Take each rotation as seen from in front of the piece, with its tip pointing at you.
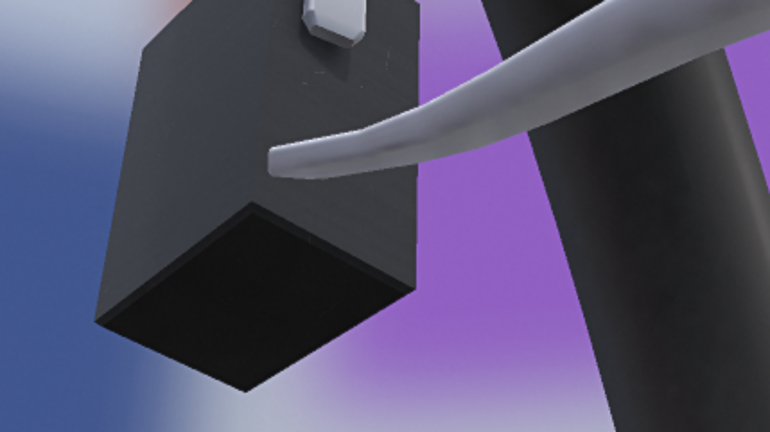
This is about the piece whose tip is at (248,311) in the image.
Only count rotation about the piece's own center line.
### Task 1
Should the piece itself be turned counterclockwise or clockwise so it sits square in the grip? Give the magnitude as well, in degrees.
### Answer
11.4° counterclockwise
